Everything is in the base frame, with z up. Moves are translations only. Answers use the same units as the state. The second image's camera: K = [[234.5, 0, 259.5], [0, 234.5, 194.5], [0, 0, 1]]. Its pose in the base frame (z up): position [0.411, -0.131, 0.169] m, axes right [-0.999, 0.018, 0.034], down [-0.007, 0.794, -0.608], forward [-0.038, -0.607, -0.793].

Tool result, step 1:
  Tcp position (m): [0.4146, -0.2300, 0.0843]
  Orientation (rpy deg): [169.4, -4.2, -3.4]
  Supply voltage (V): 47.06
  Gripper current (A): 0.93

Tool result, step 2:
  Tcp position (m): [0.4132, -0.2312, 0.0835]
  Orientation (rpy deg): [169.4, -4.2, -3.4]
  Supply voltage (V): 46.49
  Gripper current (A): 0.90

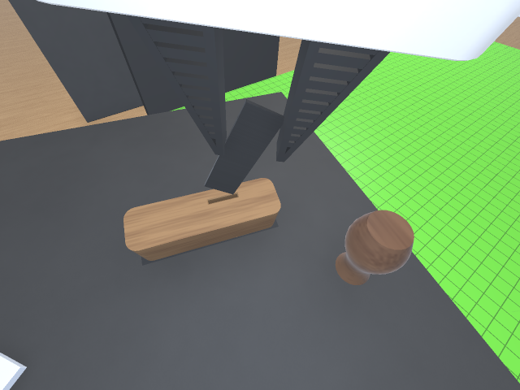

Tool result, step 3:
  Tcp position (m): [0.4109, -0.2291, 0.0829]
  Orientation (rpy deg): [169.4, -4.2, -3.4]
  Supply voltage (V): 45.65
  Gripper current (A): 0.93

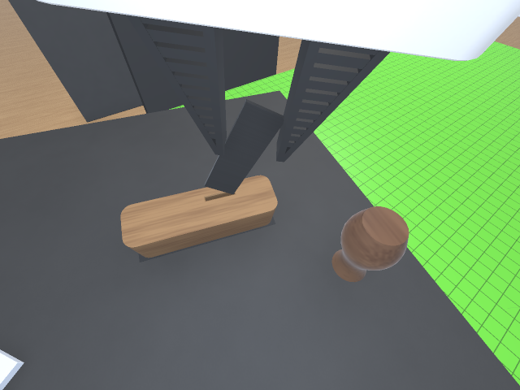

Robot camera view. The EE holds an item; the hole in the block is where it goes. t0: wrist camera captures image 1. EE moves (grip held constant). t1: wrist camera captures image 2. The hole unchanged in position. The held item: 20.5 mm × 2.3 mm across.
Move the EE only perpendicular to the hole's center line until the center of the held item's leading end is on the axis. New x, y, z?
[0.4109, -0.2291, 0.0829]

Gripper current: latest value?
0.93 A
